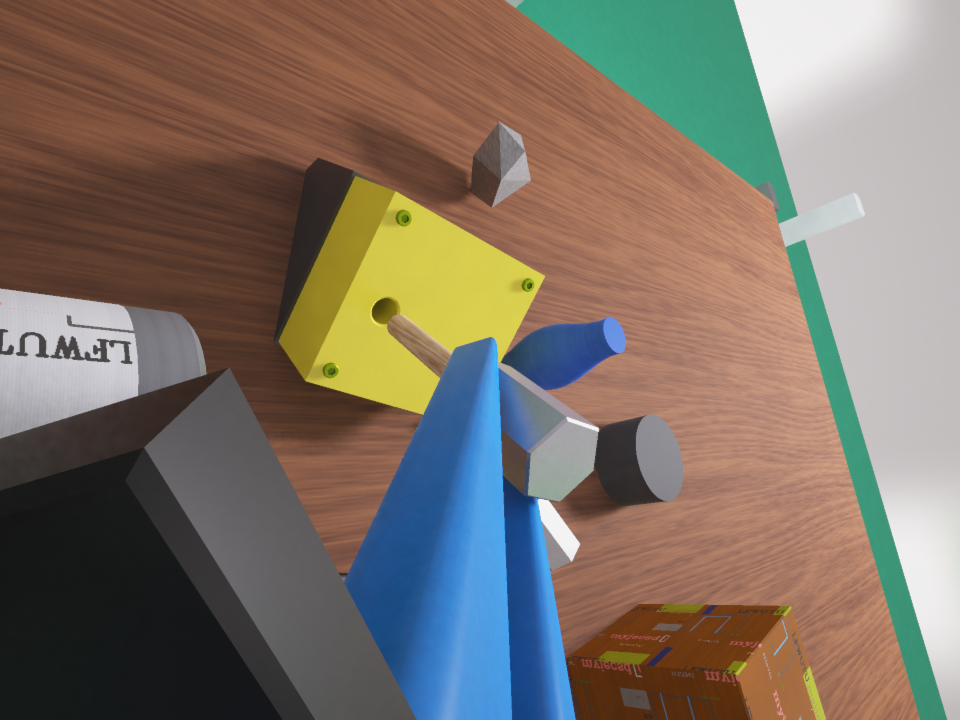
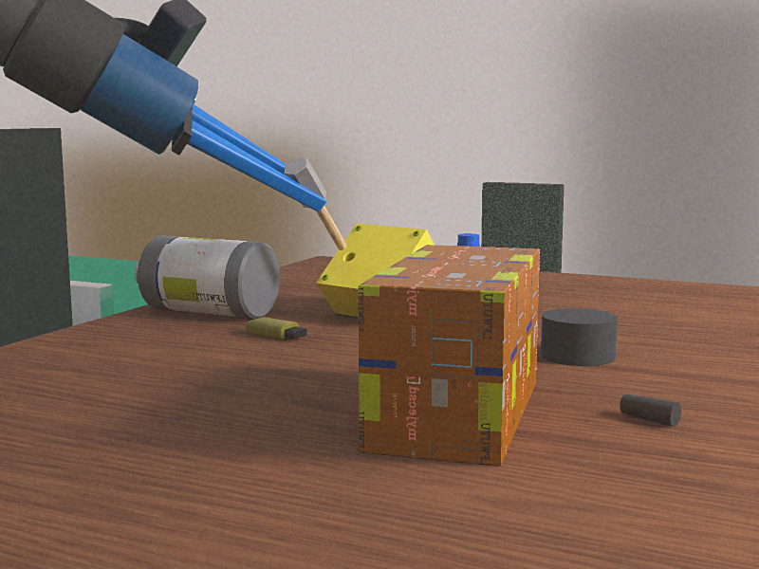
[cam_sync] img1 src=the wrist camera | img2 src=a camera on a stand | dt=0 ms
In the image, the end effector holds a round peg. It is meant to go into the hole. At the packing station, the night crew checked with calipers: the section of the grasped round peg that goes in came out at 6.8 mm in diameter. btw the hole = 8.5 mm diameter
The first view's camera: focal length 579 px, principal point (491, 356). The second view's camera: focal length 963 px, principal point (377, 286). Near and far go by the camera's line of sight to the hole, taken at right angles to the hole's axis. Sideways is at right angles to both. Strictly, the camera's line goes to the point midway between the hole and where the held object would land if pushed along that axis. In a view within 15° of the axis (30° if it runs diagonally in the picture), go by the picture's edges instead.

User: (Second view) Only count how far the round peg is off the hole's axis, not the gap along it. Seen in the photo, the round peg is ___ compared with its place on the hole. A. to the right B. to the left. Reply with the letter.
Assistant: B

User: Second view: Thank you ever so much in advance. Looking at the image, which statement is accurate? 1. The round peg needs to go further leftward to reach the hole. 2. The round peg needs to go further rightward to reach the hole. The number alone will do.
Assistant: 2

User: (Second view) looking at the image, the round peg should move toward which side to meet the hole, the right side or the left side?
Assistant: the right side
